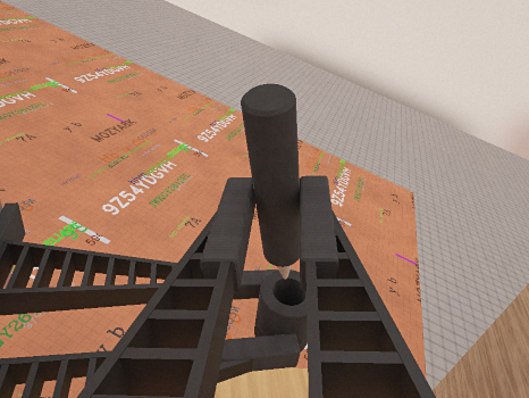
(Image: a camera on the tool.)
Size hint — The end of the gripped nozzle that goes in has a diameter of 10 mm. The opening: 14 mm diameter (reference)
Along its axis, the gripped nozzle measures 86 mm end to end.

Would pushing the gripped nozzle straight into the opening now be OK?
No. Tilt the gripped nozzle's tail end 9 degrees right and 12 degrees farther from the camera, pivoting on its leading end. Shift the gripped nozzle 3 mm right. Then guide it straight in.
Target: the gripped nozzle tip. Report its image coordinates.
(285, 276)
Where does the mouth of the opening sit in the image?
(289, 291)
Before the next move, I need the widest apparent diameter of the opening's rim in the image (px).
34
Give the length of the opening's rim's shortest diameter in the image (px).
27
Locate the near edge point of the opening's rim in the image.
(286, 305)
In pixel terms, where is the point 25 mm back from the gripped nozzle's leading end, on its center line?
(281, 238)
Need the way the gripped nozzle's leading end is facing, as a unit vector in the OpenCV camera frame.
[0.08, 0.75, 0.66]
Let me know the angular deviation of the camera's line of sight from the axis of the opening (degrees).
41
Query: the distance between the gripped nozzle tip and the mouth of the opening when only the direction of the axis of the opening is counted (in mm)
9
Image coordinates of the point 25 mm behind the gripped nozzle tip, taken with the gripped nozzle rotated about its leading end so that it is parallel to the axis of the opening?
(293, 229)
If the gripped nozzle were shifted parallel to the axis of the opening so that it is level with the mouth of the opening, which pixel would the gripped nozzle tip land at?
(282, 291)
